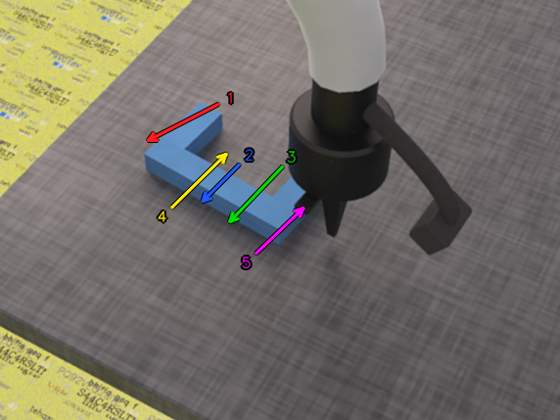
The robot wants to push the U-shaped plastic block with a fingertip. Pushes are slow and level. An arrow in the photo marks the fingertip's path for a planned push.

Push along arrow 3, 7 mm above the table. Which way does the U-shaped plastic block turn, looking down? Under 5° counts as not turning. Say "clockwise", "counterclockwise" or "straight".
clockwise
